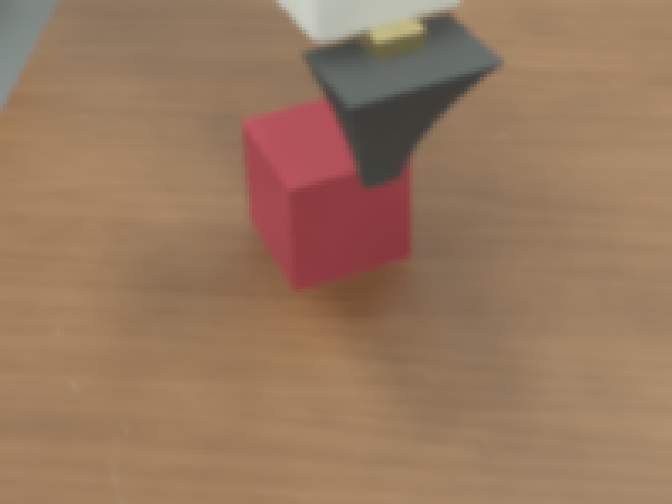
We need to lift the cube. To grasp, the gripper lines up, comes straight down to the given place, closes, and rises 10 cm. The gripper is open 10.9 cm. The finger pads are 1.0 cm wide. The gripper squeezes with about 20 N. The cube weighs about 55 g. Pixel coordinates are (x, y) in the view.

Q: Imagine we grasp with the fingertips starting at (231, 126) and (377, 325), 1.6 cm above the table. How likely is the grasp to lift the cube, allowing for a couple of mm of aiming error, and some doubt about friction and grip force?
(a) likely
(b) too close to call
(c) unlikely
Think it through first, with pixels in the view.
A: Way in: clear.
The fingers overlap it by 2.4 cm from their tips.
Width at the pads: 3.9 cm
Once gripped, the pads press on it head-on.
Weight: about 55 g
Center of mass: (326, 188), 1.2 cm horizontally from the middle of where it's gripped
The pads can hold that.
Answer: a
